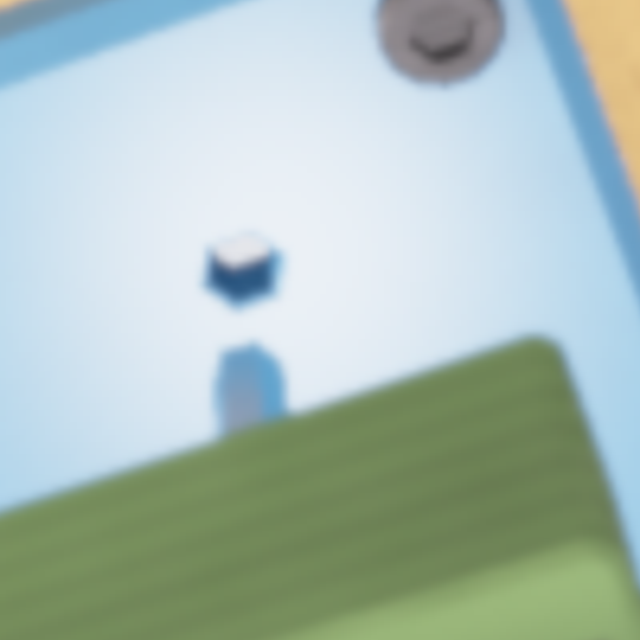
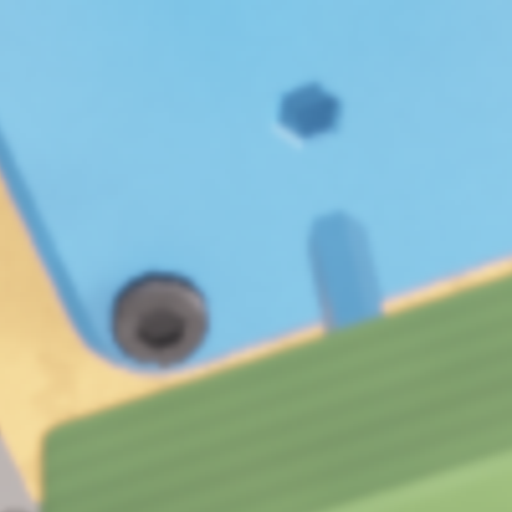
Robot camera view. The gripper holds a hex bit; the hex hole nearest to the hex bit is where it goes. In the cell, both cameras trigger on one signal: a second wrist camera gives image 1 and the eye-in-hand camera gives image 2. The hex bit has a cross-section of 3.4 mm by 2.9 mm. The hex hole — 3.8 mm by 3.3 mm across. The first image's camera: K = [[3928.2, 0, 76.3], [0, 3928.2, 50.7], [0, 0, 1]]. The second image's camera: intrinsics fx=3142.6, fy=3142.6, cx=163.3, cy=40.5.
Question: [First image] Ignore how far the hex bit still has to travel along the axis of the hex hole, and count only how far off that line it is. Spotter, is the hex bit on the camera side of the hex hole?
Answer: Yes
